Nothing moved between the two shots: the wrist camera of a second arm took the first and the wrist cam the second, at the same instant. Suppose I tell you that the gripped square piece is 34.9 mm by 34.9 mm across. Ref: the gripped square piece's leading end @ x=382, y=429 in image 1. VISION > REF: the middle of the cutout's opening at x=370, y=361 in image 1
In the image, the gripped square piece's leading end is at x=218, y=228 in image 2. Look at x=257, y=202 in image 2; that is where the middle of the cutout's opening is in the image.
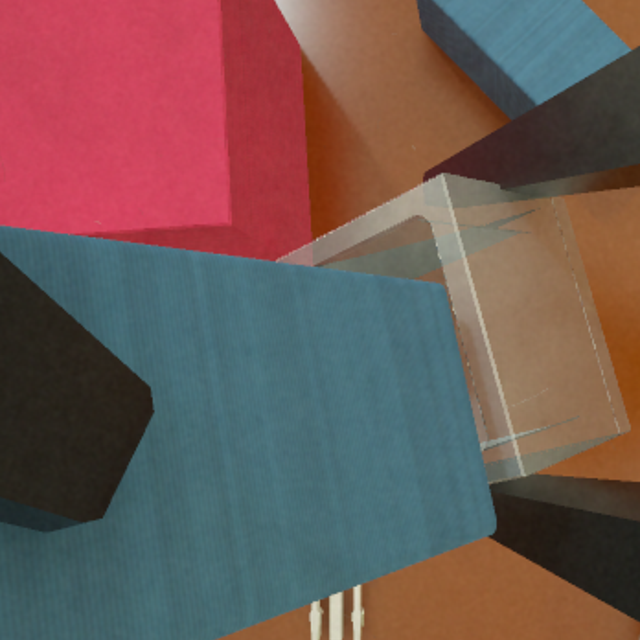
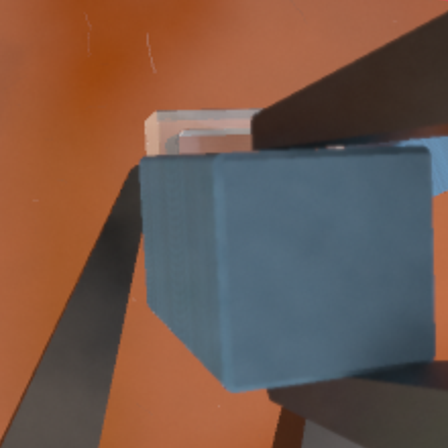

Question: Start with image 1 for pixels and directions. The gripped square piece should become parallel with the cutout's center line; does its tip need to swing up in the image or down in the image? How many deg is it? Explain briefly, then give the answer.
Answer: Tip at x=382, y=429
30 mm back along its center line: x=203, y=452
If it were straight, that would be at x=204, y=473
The difference has a component of 21.2 px up in the image
At about 8.84 px/mm, that's 21.2 / 8.84 = 2.4 mm
Its tail end leans asin(2.4 / 30) = 5° that way, so its tip points down in the image
So: up, 5 deg
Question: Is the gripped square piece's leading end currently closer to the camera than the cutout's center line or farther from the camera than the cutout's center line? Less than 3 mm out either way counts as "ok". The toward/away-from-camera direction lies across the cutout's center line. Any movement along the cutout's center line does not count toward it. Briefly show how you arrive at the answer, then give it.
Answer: Image 1: tip at x=382, y=429, cutout at x=370, y=361
Image 2: tip at x=218, y=228, cutout at x=257, y=202
Let g be the gap along the axis, d the offset away from image 1's camera, and s the offset downward in image 1
s ≈ 10.5 mm
In image 1 it looks -0.5 mm out along the axis: 0.68 g + 0.73 d - 0.05 s = -0.5
In image 2 it looks 7.2 mm across the axis (down is positive): -1.0 d + 0.09 s = 7.2
Solving: g = 6.8 mm, d = -6.3 mm
So: closer
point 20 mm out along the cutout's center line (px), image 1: x=270, y=374
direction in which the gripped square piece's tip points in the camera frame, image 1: [0.55, 0.03, 0.83]
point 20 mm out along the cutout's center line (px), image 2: x=276, y=205
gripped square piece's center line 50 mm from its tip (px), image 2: x=287, y=250
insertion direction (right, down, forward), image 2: [-0.29, -0.06, 0.96]
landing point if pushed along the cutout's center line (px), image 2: x=213, y=226
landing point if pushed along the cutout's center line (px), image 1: x=410, y=421
